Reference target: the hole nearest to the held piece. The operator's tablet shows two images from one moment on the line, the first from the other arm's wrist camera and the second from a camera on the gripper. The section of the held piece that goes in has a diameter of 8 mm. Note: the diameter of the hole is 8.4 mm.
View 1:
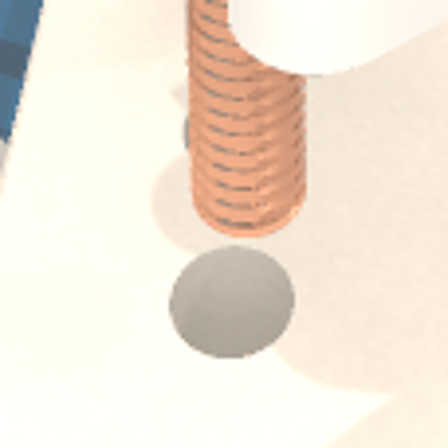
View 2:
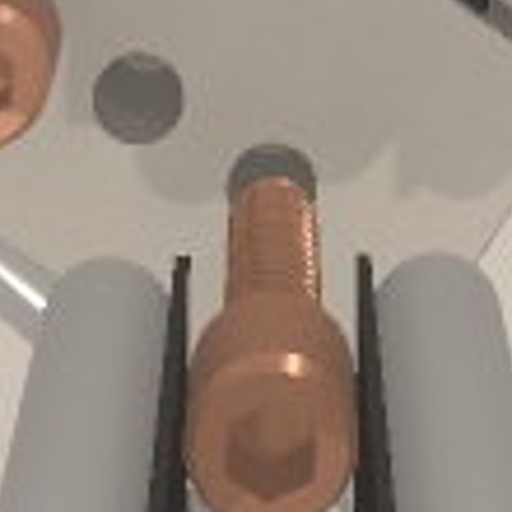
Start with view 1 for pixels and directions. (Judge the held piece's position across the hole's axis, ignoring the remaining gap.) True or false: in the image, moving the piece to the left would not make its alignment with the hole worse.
True

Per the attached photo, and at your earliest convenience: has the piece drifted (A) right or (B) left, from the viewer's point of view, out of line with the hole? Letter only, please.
A

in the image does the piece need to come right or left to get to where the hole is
left

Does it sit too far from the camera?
Yes.

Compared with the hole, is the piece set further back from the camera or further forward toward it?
Further back
